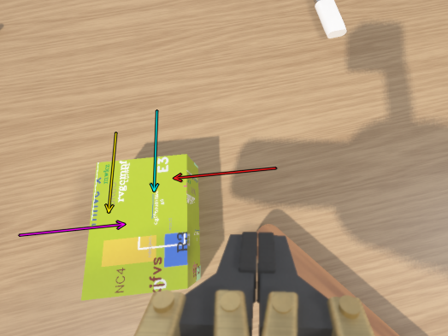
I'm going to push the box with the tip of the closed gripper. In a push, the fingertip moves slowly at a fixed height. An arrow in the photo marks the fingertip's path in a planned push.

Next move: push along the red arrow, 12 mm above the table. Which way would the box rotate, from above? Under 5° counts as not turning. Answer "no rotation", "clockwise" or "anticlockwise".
anticlockwise

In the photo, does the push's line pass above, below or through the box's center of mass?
Above it

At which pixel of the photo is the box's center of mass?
(149, 221)

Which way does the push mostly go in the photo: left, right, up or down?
left
